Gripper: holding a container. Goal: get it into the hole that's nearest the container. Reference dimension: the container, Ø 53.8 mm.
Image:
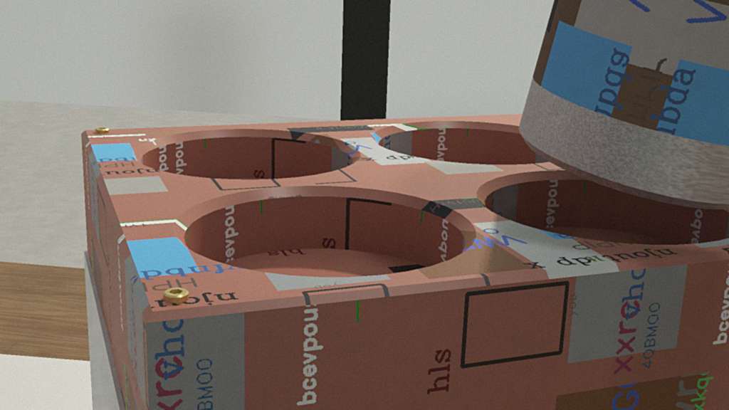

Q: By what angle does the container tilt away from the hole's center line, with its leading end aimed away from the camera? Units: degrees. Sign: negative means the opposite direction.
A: 1
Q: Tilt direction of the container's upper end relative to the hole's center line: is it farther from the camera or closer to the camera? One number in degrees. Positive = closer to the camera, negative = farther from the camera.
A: 1
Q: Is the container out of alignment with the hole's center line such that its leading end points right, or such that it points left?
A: Left
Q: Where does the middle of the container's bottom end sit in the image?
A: (632, 165)
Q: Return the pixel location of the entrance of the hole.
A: (609, 202)
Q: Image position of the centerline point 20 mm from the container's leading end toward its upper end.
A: (660, 80)
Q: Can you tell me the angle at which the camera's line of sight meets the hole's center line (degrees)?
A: 75
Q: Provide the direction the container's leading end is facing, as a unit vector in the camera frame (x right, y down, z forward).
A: [-0.21, 0.92, 0.34]
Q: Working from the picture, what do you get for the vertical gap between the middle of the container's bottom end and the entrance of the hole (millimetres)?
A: 8.6
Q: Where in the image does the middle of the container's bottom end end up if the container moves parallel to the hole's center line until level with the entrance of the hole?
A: (628, 202)
